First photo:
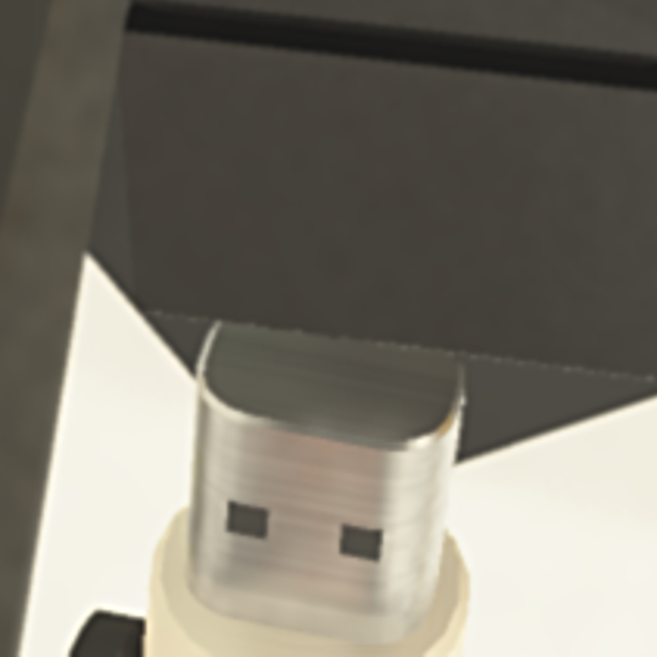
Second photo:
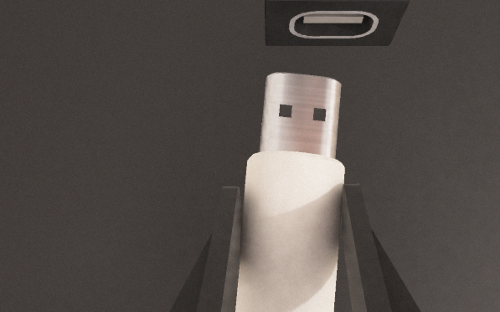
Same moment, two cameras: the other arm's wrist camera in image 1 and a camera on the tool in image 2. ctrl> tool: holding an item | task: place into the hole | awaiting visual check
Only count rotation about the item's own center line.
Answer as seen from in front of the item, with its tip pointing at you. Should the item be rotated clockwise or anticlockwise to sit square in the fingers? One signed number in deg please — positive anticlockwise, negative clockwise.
-5
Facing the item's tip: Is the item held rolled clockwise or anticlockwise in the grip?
Anticlockwise
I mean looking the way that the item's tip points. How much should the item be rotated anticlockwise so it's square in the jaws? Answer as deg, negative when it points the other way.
5
